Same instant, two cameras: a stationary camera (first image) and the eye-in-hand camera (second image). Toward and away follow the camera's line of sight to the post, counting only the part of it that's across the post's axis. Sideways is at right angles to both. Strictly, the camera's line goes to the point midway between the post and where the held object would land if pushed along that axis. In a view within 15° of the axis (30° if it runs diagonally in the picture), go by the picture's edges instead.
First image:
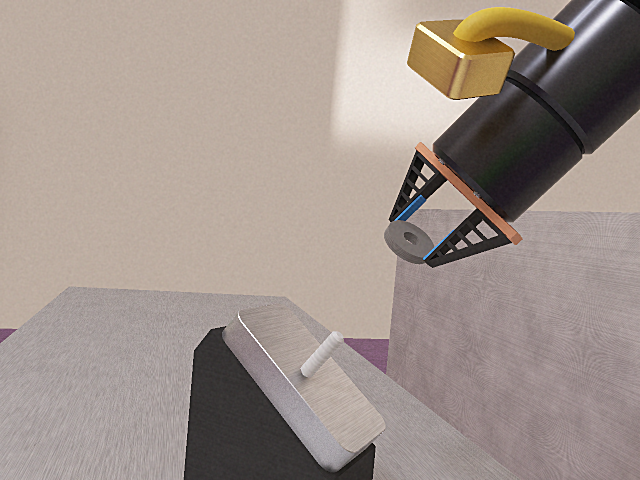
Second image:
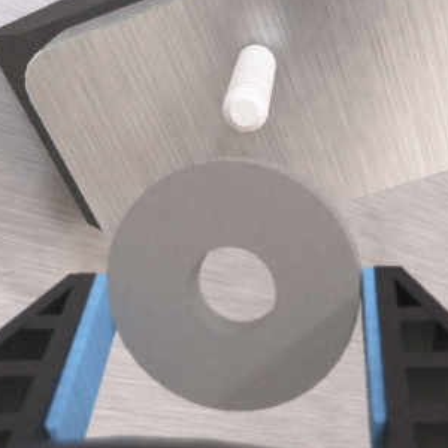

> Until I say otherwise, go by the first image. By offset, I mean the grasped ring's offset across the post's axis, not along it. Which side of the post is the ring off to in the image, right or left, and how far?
Left, 6.6 mm
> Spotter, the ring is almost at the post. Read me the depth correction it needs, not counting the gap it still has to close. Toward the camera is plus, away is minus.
+0.8 mm
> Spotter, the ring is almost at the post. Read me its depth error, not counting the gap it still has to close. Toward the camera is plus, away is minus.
-0.8 mm
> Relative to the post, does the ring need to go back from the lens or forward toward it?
Forward toward the lens, 0.8 mm.
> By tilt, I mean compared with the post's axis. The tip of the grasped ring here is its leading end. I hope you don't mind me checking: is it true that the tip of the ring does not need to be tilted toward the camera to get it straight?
No
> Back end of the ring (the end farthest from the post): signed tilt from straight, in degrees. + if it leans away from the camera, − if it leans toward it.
-18°
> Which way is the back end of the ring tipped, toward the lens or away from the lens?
Toward the lens
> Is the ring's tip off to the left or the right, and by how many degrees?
The right, 5°
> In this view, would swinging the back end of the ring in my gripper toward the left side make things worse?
Yes
